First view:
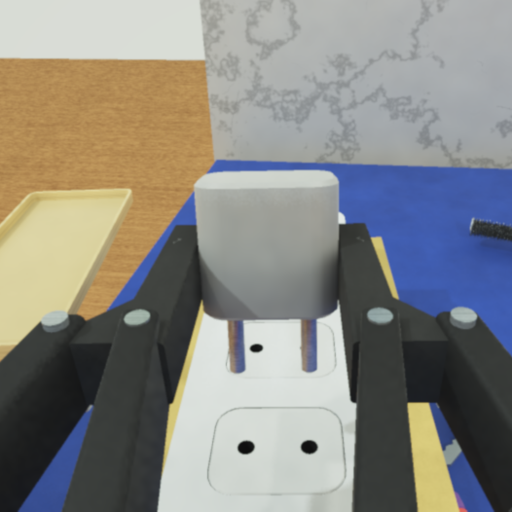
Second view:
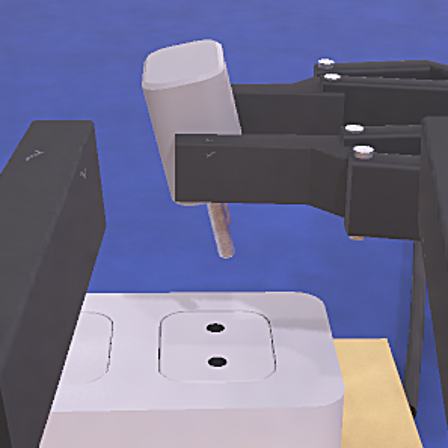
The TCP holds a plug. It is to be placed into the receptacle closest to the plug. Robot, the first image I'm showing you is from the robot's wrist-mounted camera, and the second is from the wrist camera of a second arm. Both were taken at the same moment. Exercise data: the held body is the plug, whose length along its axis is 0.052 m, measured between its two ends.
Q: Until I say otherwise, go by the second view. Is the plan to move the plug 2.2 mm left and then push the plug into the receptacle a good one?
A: No. Tilt the plug's rear end 14° right, pivoting on its tip. Then make that move, and push it straight in.
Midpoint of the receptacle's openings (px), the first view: (277, 447)
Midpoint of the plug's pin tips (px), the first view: (273, 370)
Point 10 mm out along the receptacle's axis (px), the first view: (276, 423)
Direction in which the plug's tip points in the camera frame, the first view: [0.02, 0.96, 0.28]
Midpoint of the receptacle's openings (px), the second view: (216, 344)
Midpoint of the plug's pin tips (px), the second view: (226, 239)
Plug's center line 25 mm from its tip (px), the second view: (205, 156)
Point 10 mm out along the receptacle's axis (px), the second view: (216, 313)
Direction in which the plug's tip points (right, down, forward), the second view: [0.19, 0.90, 0.39]
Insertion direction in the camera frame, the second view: [-0.05, 0.93, 0.36]
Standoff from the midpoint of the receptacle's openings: 32.5 mm
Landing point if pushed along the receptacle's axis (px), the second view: (224, 344)
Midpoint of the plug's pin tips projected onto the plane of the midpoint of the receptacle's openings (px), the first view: (277, 453)
